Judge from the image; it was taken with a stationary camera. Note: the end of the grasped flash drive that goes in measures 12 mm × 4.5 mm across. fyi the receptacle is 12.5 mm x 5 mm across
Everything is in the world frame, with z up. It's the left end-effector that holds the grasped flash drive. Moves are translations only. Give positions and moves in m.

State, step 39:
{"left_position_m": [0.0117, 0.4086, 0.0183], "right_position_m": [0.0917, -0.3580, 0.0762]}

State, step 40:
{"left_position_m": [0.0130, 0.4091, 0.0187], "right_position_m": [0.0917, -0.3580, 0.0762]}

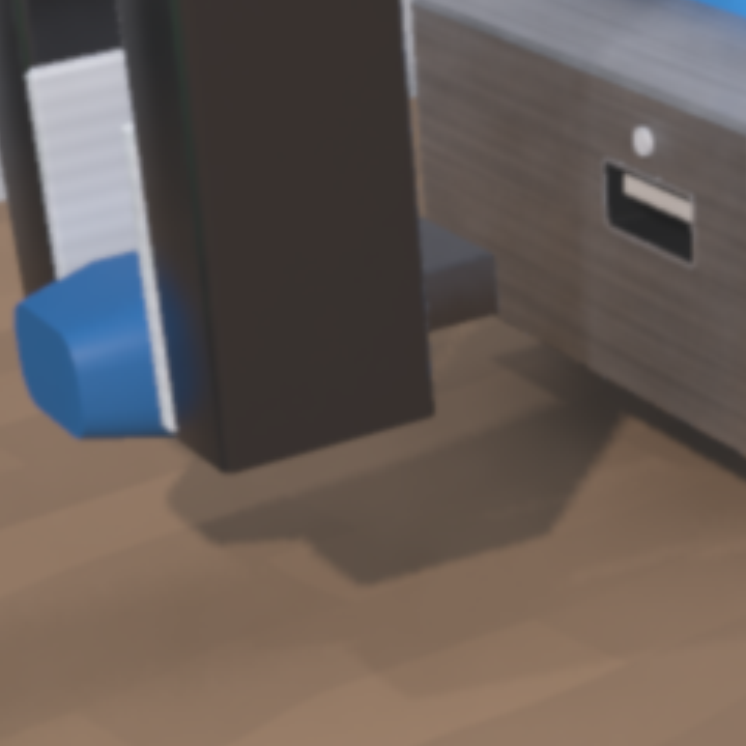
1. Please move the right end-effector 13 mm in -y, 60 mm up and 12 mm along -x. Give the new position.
[0.0797, -0.3710, 0.1362]
